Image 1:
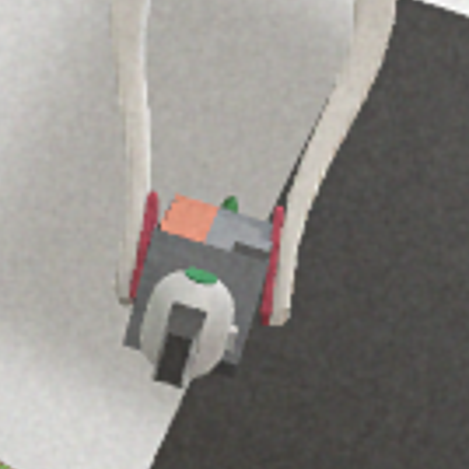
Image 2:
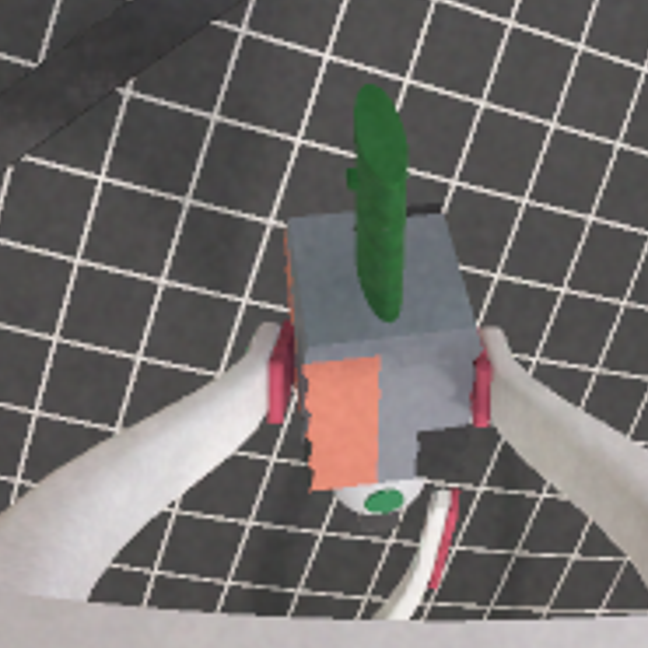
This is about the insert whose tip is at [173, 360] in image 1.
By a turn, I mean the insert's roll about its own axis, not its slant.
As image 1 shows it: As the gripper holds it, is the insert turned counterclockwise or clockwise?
Clockwise
